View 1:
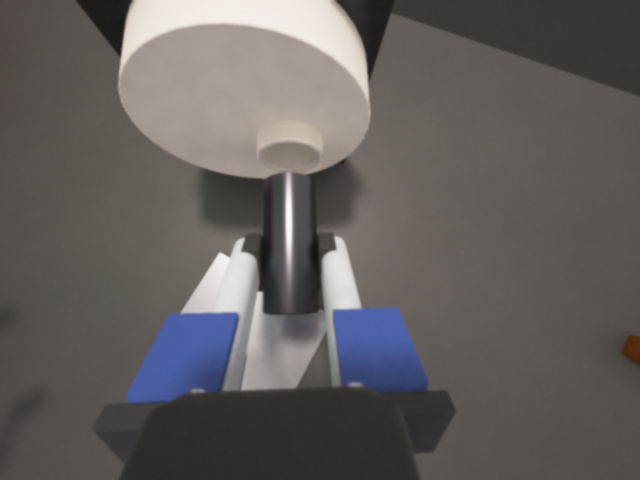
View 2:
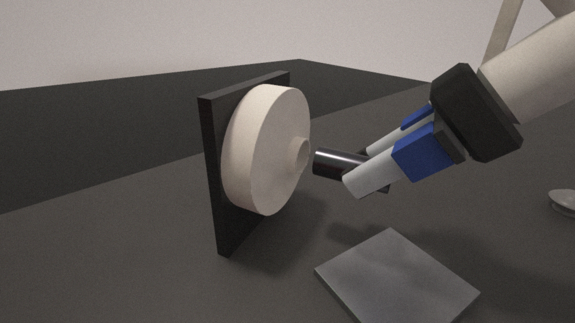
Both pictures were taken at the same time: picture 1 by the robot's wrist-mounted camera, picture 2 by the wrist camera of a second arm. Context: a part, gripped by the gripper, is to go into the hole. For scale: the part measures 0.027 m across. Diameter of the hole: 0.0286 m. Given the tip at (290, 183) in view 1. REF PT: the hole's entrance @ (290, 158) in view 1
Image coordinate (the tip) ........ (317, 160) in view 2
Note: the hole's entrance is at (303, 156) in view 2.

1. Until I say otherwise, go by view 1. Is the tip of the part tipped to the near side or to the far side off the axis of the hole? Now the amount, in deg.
0°
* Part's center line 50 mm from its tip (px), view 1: (290, 280)
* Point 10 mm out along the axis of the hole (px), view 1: (290, 175)
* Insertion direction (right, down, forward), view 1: [-0.02, -0.98, 0.19]
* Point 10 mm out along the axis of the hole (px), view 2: (313, 159)
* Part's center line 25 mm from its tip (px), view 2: (344, 166)
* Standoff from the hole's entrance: 14.3 mm
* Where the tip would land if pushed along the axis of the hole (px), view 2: (303, 156)
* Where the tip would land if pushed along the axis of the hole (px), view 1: (289, 158)

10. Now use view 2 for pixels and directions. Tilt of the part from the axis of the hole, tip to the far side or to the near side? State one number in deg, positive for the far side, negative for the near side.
0
